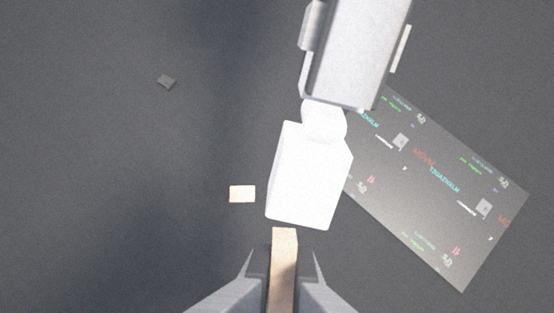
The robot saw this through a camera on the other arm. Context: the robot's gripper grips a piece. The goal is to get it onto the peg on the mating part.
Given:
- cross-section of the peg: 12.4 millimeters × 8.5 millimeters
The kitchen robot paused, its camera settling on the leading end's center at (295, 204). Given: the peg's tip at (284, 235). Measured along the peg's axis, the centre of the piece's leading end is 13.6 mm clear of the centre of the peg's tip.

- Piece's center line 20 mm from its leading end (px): (311, 149)
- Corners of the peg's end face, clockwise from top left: (272, 227), (295, 228), (297, 244), (272, 242)
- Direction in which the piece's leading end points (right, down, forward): [-0.23, 0.90, 0.37]
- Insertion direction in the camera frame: [-0.06, 0.98, 0.21]
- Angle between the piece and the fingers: 0°
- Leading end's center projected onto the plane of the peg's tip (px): (292, 241)
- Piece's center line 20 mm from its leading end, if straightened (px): (300, 145)
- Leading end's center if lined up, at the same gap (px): (287, 199)
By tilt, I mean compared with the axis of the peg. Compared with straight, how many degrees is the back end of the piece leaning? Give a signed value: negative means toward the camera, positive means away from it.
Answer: -9°
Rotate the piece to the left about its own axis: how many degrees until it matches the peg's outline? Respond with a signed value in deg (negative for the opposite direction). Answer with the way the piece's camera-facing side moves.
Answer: 0
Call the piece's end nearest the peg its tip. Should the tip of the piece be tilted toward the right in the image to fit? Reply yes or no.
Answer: yes
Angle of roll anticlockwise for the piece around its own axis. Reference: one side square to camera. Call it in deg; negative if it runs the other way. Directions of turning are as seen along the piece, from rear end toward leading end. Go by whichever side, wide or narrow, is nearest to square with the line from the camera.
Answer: 10
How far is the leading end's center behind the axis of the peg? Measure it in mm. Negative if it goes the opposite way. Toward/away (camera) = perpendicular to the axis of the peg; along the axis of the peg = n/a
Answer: -4.5
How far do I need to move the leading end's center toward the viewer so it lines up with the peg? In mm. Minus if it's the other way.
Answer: -4.5
